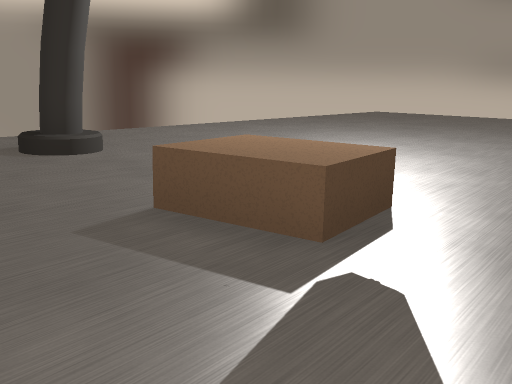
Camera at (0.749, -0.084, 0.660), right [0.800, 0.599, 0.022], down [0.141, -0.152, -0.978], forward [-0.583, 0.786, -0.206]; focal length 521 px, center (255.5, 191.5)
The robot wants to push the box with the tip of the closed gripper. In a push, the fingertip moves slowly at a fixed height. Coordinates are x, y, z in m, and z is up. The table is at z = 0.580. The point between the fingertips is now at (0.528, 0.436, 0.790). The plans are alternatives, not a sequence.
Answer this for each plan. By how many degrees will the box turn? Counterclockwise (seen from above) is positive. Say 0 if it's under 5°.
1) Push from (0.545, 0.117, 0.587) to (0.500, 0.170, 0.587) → -25
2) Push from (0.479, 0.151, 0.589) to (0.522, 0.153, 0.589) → 14
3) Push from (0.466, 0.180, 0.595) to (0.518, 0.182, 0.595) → 0
